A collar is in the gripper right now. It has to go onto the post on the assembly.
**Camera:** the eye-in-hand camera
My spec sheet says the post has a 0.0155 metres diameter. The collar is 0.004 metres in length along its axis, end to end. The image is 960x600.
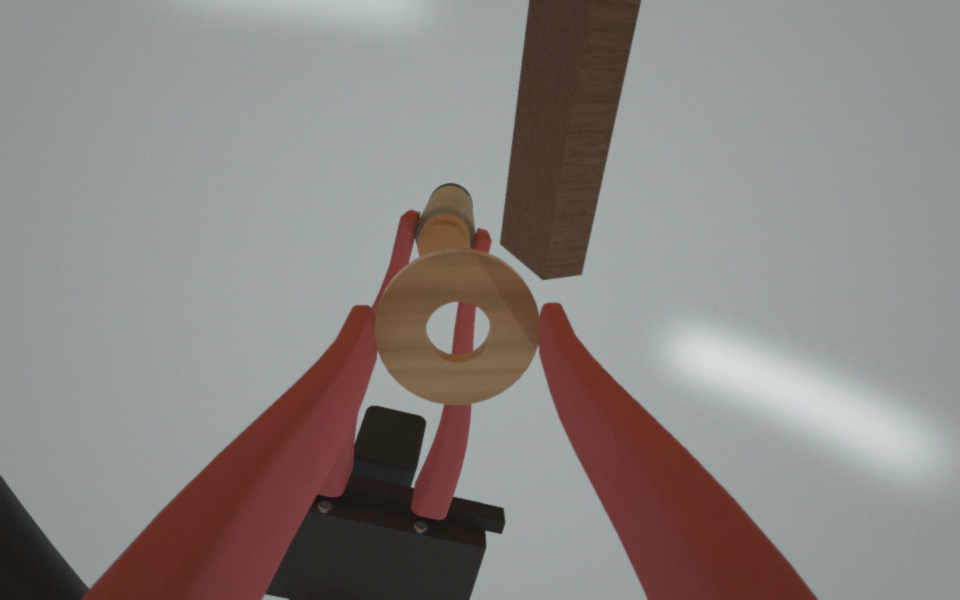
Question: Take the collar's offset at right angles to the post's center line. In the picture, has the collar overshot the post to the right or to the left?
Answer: It has overshot to the right.
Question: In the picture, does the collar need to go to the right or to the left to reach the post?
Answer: It needs to go to the left.
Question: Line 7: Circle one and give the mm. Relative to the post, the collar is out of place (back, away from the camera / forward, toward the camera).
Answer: Back, away from the camera, 13.7 mm
